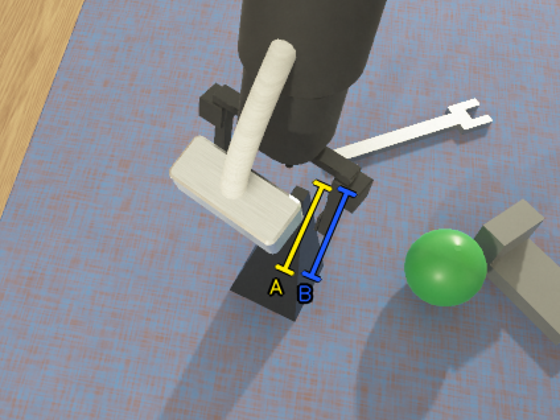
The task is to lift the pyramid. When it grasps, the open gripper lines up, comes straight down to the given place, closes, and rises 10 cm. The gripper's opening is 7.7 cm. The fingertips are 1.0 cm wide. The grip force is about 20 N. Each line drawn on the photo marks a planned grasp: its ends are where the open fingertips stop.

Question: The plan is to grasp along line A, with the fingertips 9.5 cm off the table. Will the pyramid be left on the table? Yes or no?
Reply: No
